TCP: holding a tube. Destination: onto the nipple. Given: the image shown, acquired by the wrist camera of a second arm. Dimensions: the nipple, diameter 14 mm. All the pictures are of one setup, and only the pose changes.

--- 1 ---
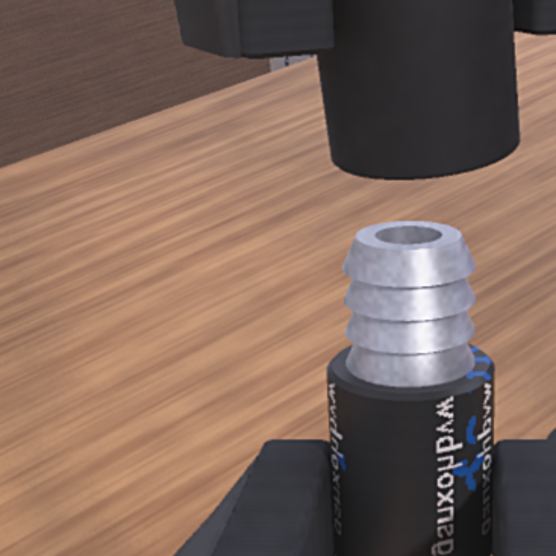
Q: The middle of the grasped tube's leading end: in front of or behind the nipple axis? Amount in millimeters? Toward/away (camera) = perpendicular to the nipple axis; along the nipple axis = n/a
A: in front, 3.2 mm
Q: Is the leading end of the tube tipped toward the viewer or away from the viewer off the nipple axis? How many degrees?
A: away, 5°

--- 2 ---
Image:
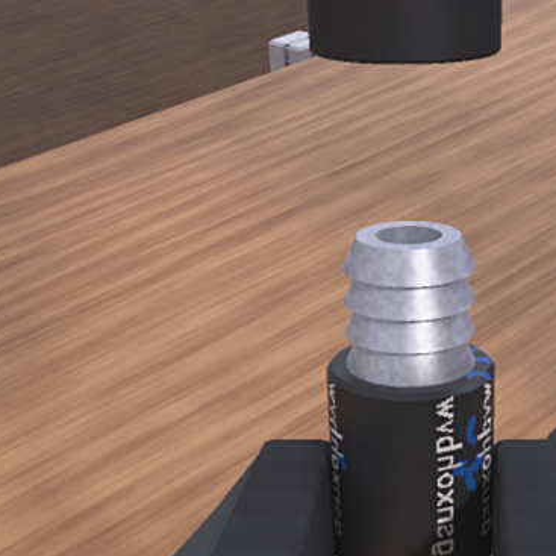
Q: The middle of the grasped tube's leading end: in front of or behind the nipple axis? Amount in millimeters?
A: 0.0 mm
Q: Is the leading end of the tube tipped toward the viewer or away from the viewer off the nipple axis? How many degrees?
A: 0°

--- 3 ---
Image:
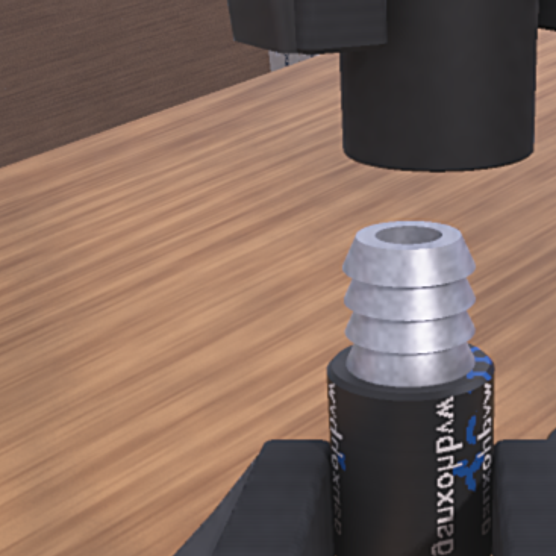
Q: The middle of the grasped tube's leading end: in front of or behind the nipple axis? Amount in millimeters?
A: in front, 4.1 mm
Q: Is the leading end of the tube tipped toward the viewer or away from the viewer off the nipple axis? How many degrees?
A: 0°

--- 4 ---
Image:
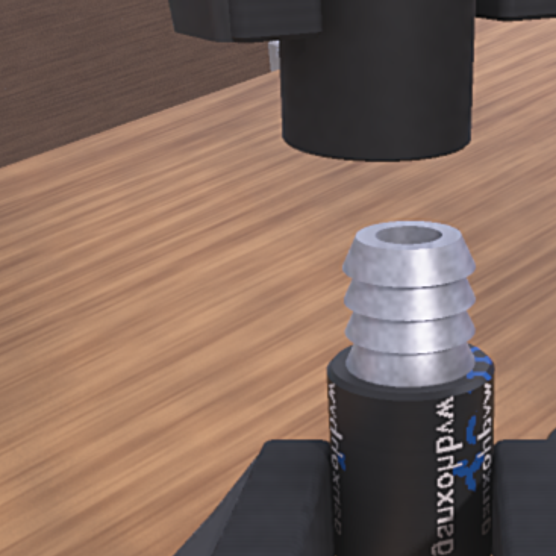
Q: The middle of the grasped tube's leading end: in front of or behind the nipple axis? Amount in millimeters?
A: in front, 1.4 mm
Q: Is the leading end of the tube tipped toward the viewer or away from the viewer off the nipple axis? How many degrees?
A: away, 1°

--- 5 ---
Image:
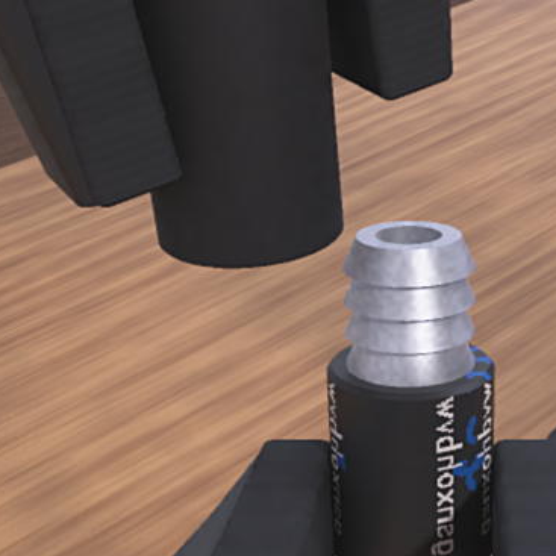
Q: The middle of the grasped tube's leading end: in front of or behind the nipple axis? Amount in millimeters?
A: in front, 1.7 mm
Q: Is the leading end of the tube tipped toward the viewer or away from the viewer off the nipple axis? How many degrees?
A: away, 5°

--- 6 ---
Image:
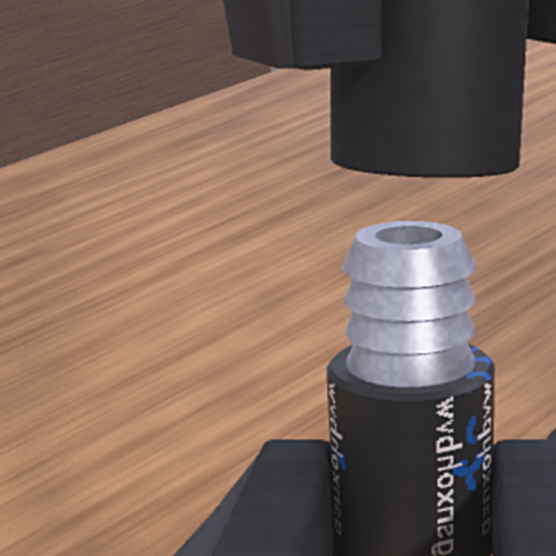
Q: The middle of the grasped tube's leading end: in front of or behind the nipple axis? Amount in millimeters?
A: in front, 3.2 mm
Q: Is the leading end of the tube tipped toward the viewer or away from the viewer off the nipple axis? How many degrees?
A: toward, 5°

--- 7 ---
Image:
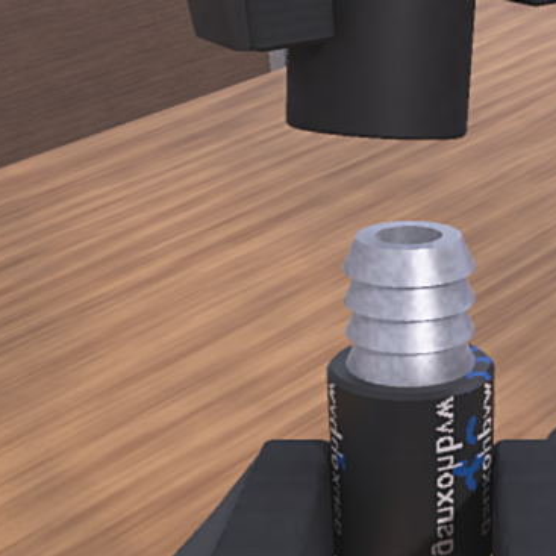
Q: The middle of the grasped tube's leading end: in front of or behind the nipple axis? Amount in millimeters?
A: behind, 4.1 mm
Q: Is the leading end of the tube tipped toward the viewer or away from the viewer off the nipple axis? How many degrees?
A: toward, 6°

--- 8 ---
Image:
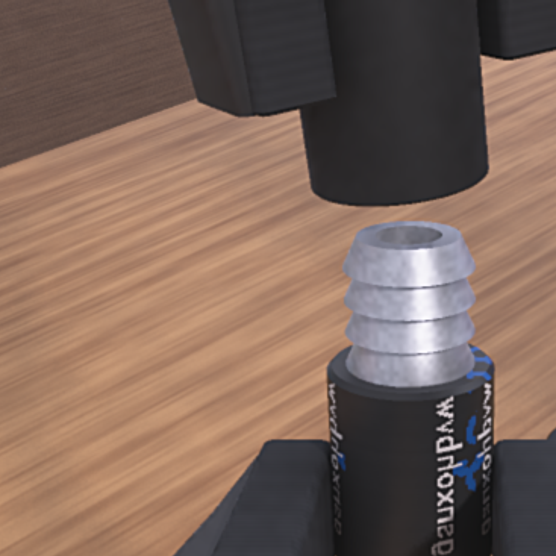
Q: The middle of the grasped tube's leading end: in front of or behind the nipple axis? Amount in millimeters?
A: behind, 2.9 mm
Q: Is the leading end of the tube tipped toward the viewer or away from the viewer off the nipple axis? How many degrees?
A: away, 3°
